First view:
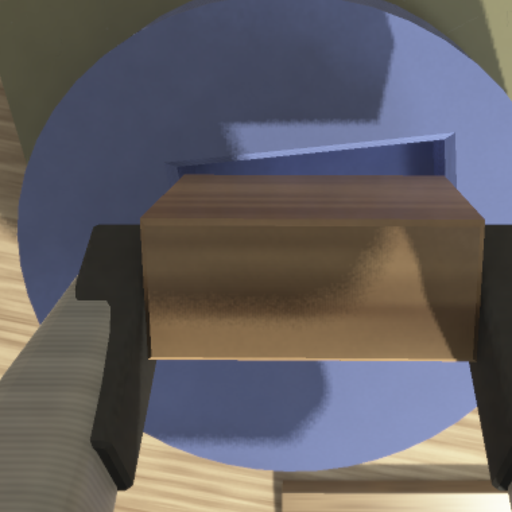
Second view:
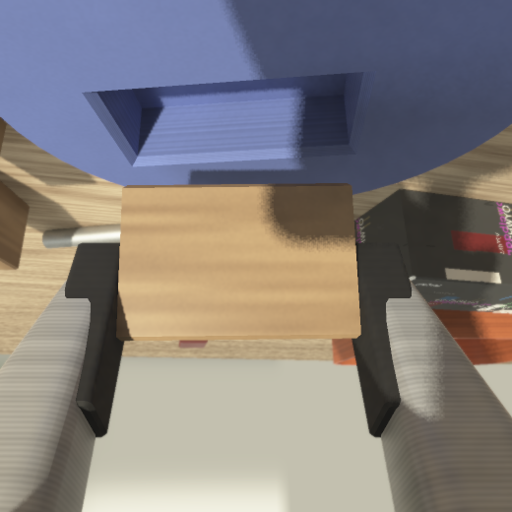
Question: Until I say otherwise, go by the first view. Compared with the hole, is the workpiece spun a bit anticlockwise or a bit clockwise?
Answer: clockwise
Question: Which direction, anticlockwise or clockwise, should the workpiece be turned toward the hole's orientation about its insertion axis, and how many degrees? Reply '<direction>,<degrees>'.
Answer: anticlockwise,6
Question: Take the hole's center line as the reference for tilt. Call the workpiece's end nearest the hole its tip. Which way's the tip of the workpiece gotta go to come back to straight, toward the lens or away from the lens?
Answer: Toward
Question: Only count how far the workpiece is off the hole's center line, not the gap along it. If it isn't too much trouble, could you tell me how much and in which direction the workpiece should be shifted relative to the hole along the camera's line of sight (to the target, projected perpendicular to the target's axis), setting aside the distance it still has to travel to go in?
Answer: 4 mm away from the camera
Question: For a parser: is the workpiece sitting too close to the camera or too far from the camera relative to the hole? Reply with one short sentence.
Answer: It is too close to the camera.
